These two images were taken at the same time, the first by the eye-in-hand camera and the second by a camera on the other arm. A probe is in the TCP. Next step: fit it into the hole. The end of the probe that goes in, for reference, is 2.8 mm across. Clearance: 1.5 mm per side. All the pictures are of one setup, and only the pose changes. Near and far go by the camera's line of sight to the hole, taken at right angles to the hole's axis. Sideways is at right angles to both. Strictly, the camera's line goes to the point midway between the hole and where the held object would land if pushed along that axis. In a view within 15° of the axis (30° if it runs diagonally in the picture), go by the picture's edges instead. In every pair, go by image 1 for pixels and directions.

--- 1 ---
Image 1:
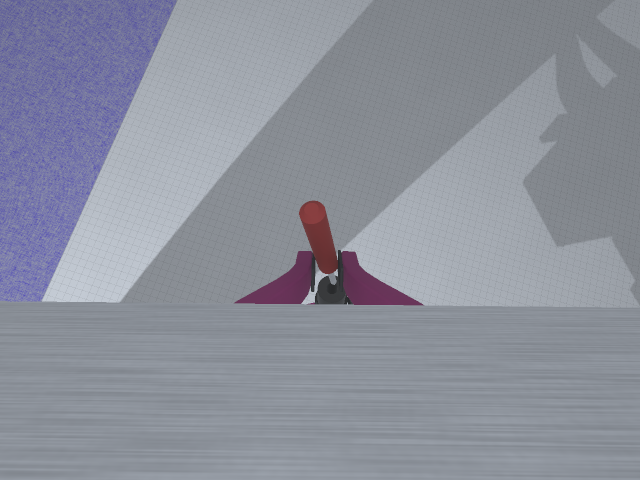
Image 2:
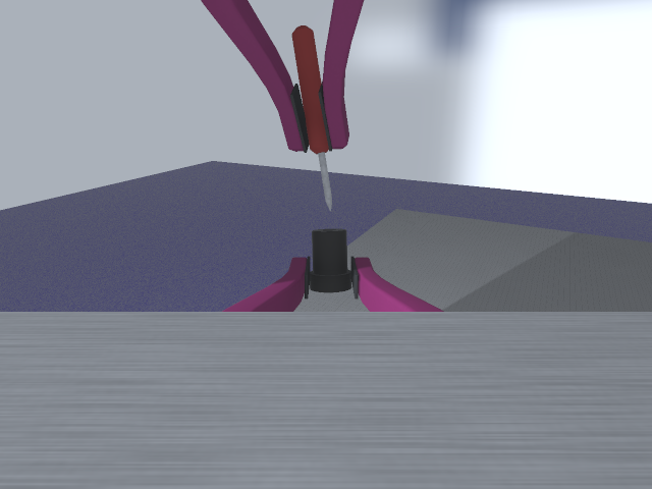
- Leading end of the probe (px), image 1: (334, 284)
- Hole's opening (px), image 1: (332, 288)

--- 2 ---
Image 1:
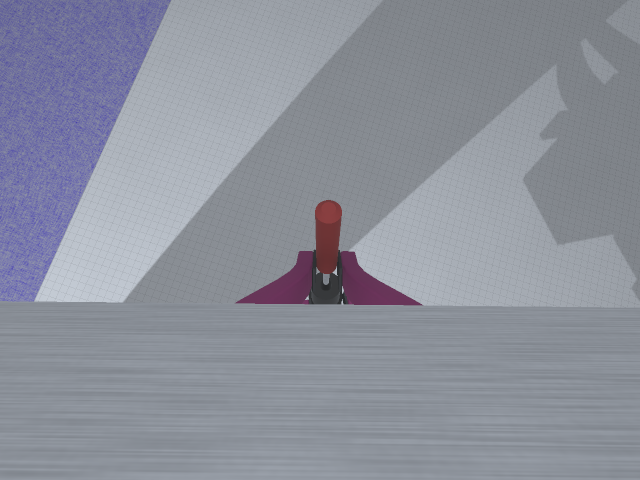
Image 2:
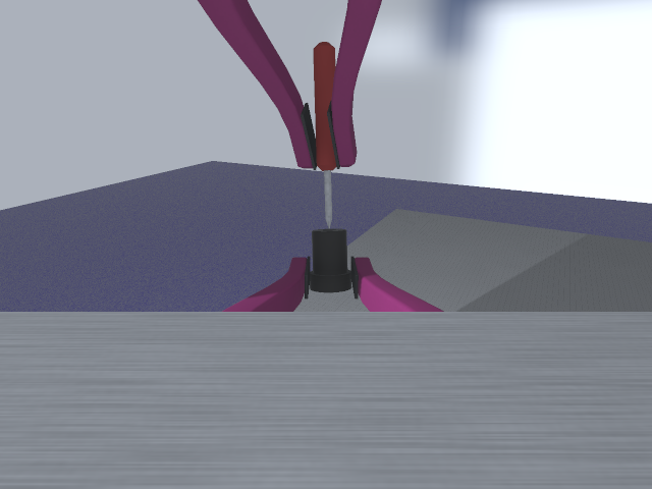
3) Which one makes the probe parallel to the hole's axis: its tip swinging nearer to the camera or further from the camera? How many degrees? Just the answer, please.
0°
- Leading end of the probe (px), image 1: (325, 284)
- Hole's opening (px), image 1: (325, 284)

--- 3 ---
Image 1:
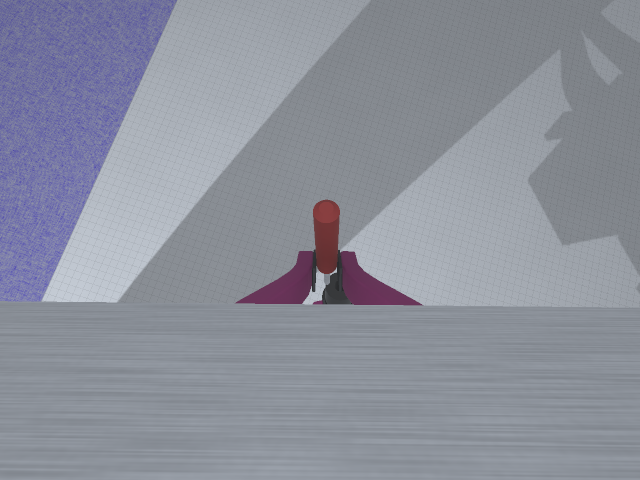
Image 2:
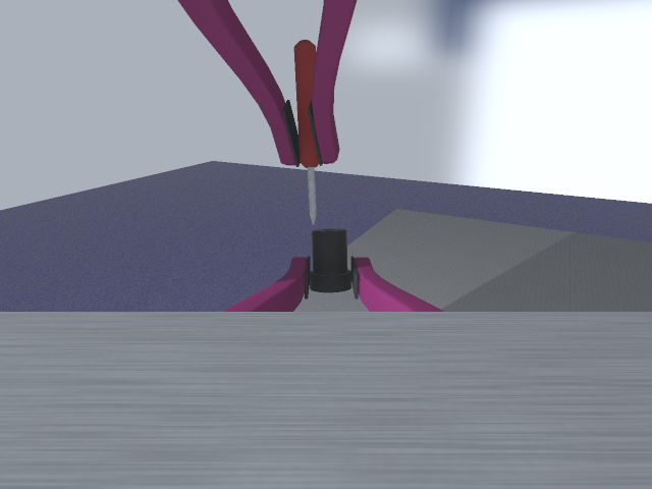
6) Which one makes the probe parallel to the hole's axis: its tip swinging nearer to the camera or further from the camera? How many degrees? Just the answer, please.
0°
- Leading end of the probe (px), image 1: (327, 284)
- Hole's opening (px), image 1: (340, 285)

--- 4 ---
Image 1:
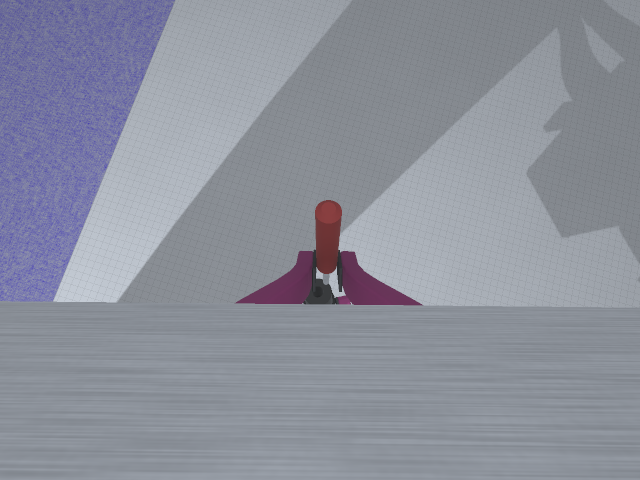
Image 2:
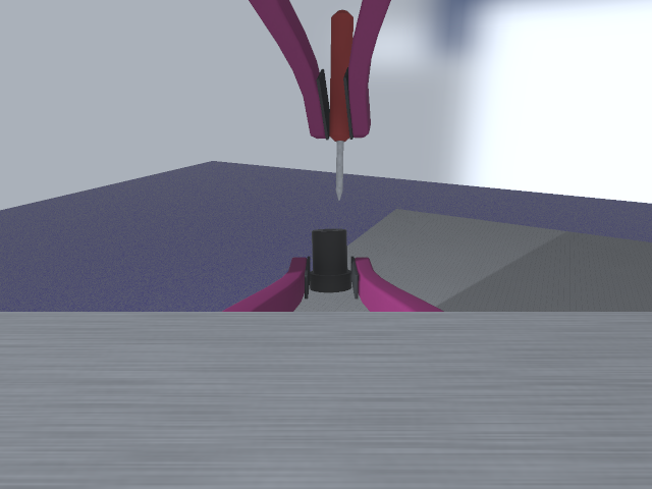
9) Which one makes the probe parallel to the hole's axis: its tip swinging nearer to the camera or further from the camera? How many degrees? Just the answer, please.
Further, 1°
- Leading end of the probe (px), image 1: (325, 284)
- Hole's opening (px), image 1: (317, 291)

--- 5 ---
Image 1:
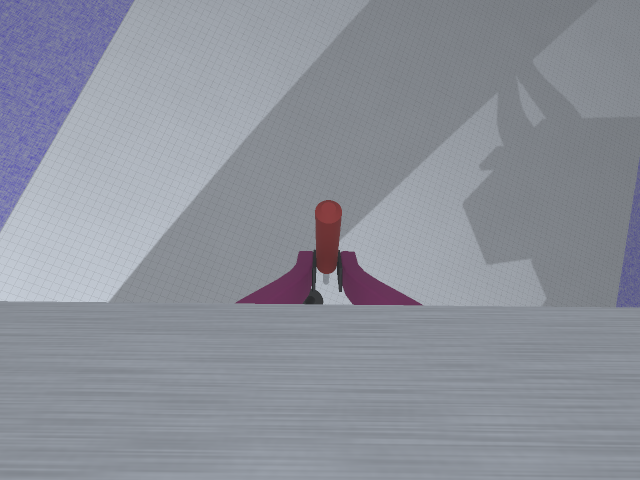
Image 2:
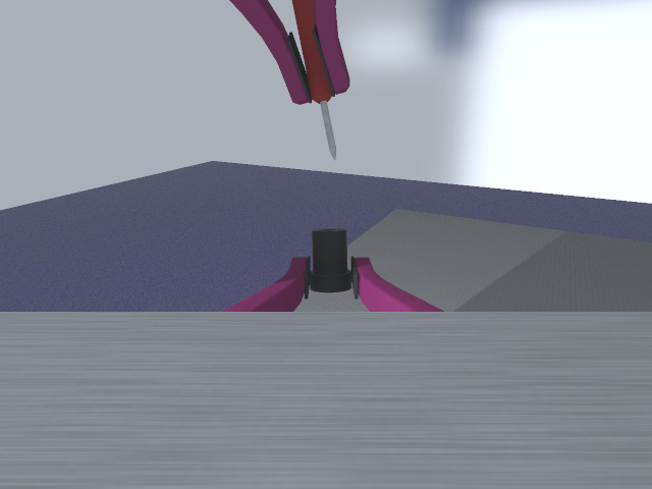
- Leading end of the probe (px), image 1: (325, 284)
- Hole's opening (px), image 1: (310, 300)
